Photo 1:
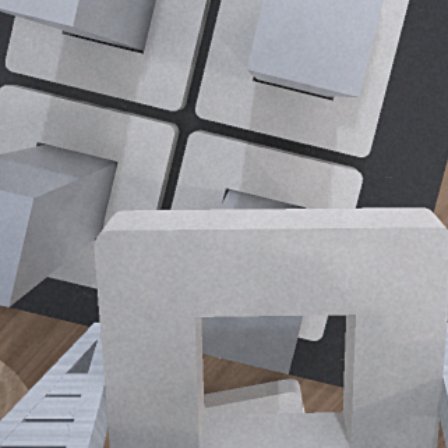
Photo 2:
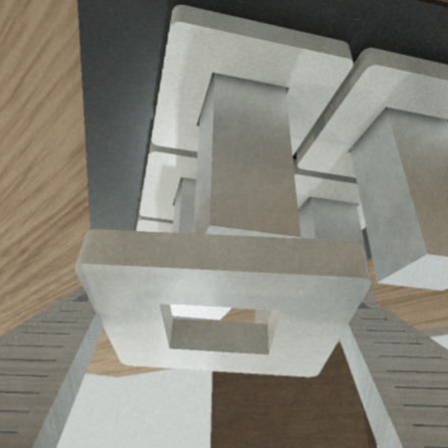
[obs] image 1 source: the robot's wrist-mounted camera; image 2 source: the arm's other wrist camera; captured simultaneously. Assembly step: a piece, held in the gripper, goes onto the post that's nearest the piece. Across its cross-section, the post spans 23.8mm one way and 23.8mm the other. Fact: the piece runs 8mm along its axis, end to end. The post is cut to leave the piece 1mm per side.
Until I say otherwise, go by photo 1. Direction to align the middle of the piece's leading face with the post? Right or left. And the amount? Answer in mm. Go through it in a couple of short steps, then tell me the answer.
Leading end at (274,352), post at (246,307)
Gap along the axis ≈ 14.4 mm
Pushed straight on, it lands at (274,318)
Its miss has a component of 28.0 px right
Scale that way ≈ 4.77 px/mm
Offset = 28.0 / 4.77 = 5.9 mm
So: 5.9 mm left
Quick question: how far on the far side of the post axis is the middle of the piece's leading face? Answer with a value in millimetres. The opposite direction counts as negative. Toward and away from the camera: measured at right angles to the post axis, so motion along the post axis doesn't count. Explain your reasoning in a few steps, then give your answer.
Photo 1: leading end at (274,352), post at (246,307)
Photo 2: leading end at (220,299), post at (242,250)
Let g be the gap along the axis, d the offset away from photo 1's camera, and s the offset to the right in photo 1
s ≈ 5.9 mm
In photo 1 it looks 7.1 mm out along the axis: 0.39 g + 0.92 d - 0.06 s = 7.1
In photo 2 it looks 12.1 mm out along the axis: 0.91 g - 0.4 d - 0.05 s = 12.1
Solving: g = 14.5 mm, d = 2.0 mm
So: 2.0
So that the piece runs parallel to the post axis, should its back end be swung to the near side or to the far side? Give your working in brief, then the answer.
If it were straight, the piece would be seen about 27° from end-on
It's seen about 37° from end-on
Its back end leans 37 - 27 = 10° to the far side, so its leading end points to the near side
So: near side
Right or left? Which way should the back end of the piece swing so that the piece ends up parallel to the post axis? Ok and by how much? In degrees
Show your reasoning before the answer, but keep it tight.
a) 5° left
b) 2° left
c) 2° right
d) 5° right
Leading end at (274,352)
10 mm back along its center line: (275,393)
If it were straight, that would be at (274,383)
The difference has a component of 2.5 px right
At about 6.17 px/mm, that's 2.5 / 6.17 = 0.4 mm
Its back end leans asin(0.4 / 10) = 2° that way, so its leading end points left
So: b
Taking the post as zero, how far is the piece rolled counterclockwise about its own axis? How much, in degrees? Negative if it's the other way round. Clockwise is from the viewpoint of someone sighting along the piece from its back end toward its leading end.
14
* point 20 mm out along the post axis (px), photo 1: (240,356)
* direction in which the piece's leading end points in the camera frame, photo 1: [-0.03, -0.21, 0.98]
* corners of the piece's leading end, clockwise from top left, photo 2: (83,227), (366,240), (313,347), (128,336)
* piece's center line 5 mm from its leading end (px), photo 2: (219,318)
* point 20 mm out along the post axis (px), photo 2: (243,325)
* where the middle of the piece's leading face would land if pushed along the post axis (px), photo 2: (221,246)
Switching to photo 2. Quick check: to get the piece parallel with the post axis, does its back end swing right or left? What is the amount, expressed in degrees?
1° right
